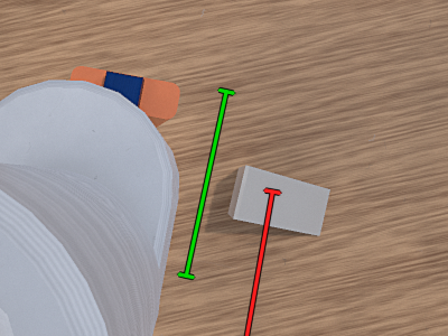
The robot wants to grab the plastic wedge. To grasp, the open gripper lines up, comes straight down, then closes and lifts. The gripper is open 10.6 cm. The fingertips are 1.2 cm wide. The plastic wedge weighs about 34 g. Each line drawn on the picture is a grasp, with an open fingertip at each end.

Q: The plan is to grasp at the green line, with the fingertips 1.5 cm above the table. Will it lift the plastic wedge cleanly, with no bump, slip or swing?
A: No.
